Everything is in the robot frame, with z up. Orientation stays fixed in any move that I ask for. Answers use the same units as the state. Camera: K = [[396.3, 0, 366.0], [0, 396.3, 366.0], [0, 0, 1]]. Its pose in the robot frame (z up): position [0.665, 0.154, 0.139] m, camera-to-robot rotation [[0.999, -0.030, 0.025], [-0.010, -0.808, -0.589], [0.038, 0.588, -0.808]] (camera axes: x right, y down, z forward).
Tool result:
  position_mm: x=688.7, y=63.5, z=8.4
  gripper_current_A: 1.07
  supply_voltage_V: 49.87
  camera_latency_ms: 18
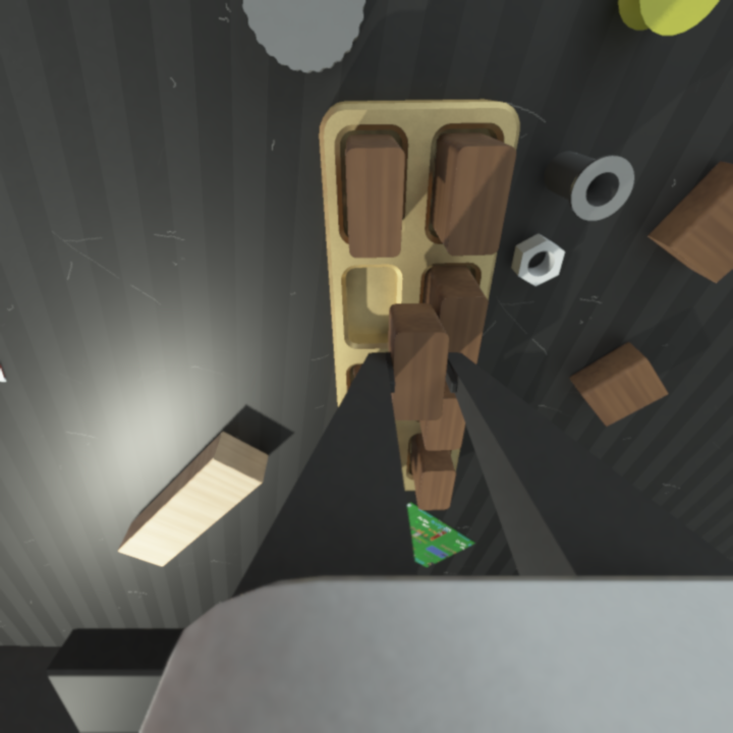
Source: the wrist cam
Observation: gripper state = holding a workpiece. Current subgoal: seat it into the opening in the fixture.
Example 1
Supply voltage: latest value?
49.87 V

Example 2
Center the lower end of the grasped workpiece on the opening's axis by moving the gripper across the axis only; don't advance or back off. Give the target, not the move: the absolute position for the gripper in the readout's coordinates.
x=672.7, y=71.1, z=8.4

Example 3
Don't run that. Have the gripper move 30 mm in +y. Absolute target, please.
x=688.7, y=93.5, z=8.4
